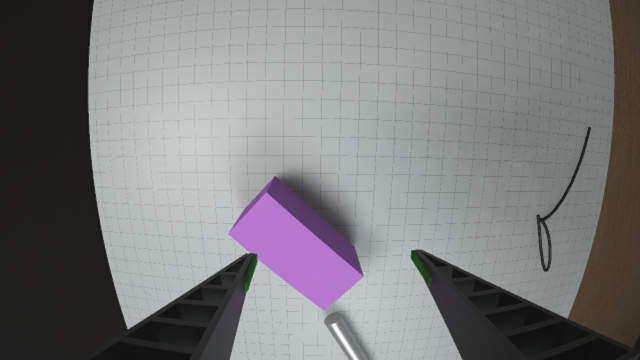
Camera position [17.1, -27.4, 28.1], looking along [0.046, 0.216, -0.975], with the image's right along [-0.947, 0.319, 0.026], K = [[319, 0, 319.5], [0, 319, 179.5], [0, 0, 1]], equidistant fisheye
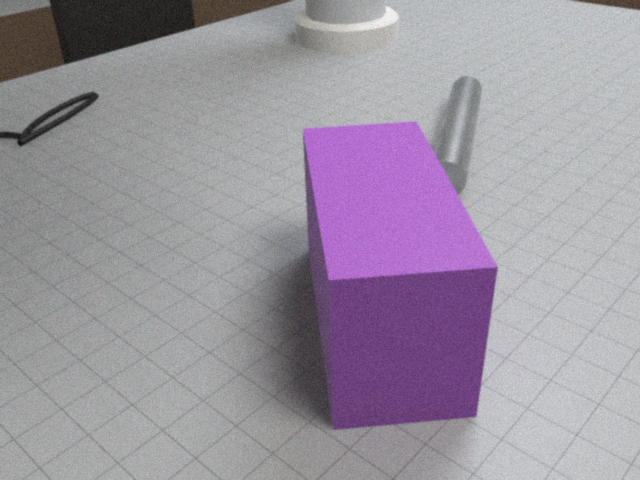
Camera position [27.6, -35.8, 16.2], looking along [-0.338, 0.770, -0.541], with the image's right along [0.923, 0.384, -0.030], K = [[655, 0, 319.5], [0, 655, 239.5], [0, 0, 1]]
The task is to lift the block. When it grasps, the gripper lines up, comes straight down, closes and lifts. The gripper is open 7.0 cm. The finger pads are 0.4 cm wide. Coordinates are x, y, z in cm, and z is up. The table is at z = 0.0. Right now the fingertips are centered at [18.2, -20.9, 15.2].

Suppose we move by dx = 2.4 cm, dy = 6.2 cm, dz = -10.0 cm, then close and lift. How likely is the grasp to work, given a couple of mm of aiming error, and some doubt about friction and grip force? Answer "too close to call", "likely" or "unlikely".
too close to call

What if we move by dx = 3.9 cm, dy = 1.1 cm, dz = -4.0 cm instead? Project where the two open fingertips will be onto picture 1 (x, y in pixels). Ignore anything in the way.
[216, 260] and [332, 261]

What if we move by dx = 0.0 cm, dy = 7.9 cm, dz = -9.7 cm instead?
[313, 286] and [397, 282]

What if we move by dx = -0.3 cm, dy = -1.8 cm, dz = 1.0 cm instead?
[244, 228] and [415, 226]

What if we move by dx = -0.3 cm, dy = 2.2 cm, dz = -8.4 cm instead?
[291, 230] and [387, 228]

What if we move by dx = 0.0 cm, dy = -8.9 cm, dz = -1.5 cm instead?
[197, 71] and [349, 66]

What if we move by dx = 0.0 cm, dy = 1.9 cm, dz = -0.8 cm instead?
[274, 282] and [413, 277]

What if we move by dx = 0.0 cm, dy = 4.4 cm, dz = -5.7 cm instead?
[296, 274] and [400, 271]

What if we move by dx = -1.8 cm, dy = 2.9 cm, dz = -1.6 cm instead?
[315, 281] and [442, 274]
